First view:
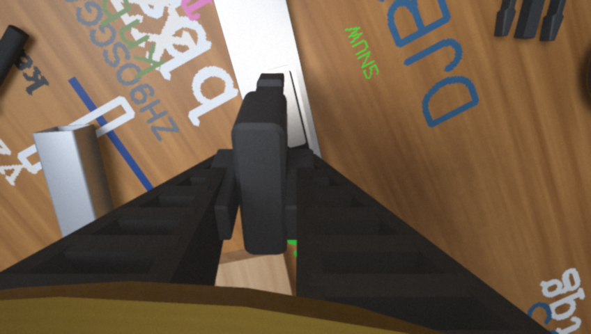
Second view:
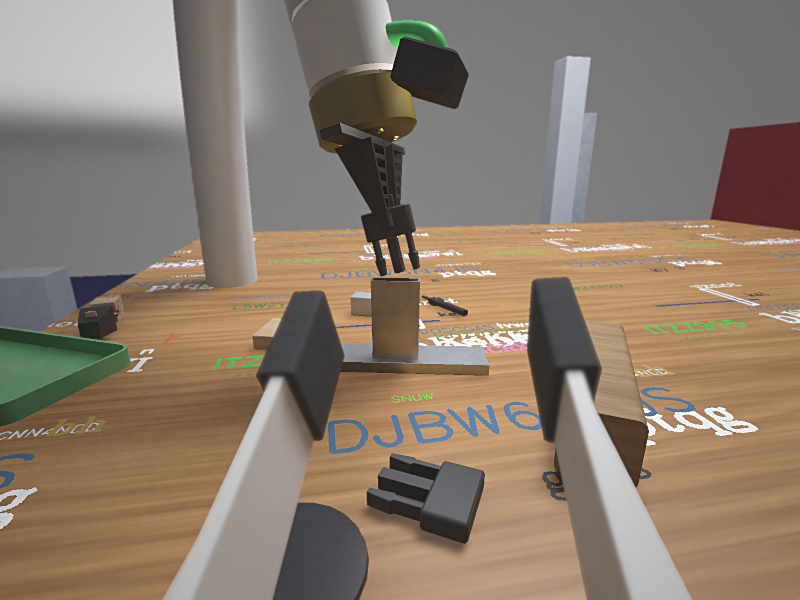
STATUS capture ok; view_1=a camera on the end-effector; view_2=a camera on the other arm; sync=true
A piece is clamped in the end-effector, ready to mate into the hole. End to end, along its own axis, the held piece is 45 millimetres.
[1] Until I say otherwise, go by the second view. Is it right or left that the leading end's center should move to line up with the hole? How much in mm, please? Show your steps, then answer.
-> Leading end at (400, 272), hole at (395, 279)
Gap along the axis ≈ 4.1 mm
Pushed straight in, it lands at (400, 277)
Its miss has a component of 4.6 px right
Scale that way ≈ 1.4 px/mm
Offset = 4.6 / 1.4 = 3.3 mm
So: 3.3 mm left

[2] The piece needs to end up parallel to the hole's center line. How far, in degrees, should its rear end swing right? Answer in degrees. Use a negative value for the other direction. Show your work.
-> Leading end at (400, 272)
30 mm back along its center line: (390, 230)
If it were straight, that would be at (400, 230)
The difference has a component of 10.1 px left
At about 1.43 px/mm, that's 10.1 / 1.43 = 7.1 mm
Its rear end leans asin(7.1 / 30) = 14° that way, so its leading end points right
So: 14

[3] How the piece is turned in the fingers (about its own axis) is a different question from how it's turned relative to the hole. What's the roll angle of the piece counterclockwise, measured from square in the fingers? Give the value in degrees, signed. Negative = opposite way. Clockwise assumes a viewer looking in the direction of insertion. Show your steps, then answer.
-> Across its leading end, its midline runs from (382, 276) to (418, 268)
Square in the fingers, that would run from (382, 276) to (418, 268)
So it's rolled about 0°
So: 0

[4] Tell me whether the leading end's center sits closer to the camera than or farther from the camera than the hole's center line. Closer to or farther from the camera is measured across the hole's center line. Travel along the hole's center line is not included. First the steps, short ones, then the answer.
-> Leading end at (400, 272), hole at (395, 279)
Gap along the axis ≈ 4.1 mm
Pushed straight in, it lands at (400, 277)
Its miss has a component of 1.7 px farther from the camera
Scale that way ≈ 0.35 px/mm
Offset = 1.7 / 0.35 = 4.9 mm
So: Farther

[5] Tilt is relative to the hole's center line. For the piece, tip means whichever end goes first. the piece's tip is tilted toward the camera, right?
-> yes

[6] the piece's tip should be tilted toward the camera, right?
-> no

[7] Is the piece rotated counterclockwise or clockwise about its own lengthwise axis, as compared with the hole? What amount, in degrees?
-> 13 degrees clockwise

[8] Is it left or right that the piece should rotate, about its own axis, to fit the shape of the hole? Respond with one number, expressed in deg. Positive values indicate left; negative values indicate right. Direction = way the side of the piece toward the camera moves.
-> -13
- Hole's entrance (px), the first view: (290, 118)
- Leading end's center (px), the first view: (274, 115)
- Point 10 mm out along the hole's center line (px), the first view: (292, 123)
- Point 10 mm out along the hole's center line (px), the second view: (395, 265)
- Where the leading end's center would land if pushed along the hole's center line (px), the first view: (274, 113)

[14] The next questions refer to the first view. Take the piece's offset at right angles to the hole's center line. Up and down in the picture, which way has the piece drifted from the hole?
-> Up

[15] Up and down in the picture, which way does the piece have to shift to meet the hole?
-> Down

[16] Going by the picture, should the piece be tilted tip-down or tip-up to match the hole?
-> tip-down

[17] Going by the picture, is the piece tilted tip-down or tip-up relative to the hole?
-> tip-up
